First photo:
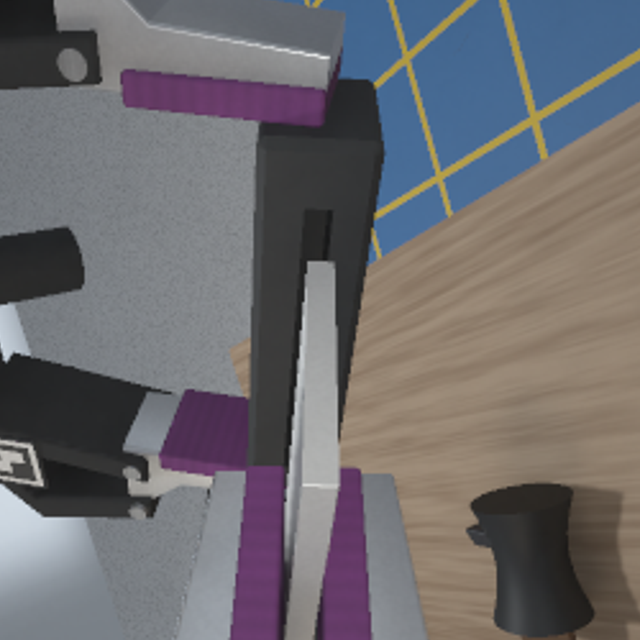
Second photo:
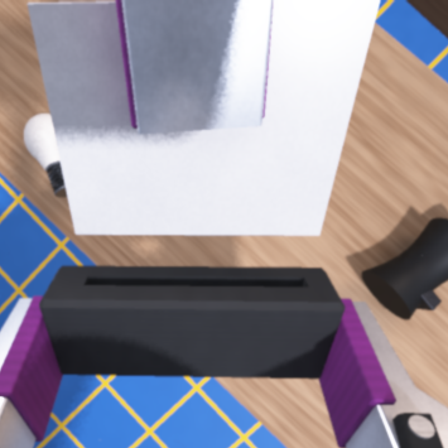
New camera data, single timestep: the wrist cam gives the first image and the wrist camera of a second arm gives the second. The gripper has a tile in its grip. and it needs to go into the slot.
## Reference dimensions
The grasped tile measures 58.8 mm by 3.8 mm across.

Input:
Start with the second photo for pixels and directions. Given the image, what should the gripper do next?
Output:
It's lined up and straight, so push it straight in.
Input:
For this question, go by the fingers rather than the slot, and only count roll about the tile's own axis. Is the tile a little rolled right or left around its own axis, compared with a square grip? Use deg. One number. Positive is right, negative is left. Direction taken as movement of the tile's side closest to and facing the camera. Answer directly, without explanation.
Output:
-4
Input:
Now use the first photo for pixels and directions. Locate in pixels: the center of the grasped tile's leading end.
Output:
(305, 411)
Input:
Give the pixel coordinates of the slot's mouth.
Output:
(304, 359)
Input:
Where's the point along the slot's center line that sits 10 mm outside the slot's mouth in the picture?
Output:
(303, 394)
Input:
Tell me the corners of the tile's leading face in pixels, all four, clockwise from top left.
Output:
(307, 259), (334, 261), (303, 519), (284, 517)
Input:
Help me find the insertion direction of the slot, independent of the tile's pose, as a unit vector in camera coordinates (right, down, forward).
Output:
[0.06, -0.72, 0.69]
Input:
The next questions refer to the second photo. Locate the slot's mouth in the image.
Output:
(195, 281)
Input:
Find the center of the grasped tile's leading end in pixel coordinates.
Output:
(196, 231)
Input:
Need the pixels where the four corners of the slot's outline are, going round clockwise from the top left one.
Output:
(87, 275), (304, 277), (309, 287), (83, 285)
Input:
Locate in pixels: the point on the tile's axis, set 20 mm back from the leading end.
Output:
(197, 145)
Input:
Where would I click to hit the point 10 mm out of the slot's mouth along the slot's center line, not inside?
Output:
(195, 248)
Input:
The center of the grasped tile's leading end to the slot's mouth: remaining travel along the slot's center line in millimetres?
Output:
14.4 mm
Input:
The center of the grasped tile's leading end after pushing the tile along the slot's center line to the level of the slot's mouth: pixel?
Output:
(195, 280)
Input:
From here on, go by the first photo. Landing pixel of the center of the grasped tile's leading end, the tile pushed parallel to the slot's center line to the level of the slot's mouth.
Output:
(306, 359)
